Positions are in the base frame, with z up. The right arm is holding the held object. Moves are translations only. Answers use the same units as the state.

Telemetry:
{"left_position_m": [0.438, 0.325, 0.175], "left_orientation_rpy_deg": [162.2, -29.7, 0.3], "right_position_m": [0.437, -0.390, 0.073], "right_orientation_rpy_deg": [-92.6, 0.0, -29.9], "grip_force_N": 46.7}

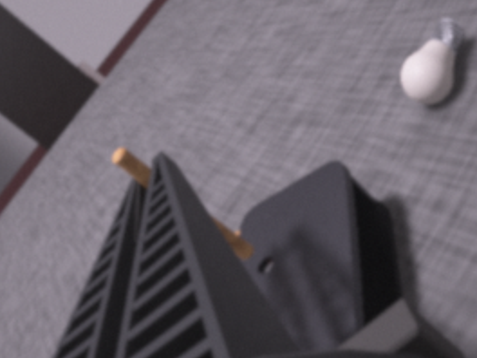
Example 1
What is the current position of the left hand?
[0.438, 0.325, 0.175]
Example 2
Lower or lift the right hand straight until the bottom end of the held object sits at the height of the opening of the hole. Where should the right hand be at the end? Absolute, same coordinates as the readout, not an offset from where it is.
[0.437, -0.390, 0.064]
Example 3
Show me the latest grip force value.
46.7 N
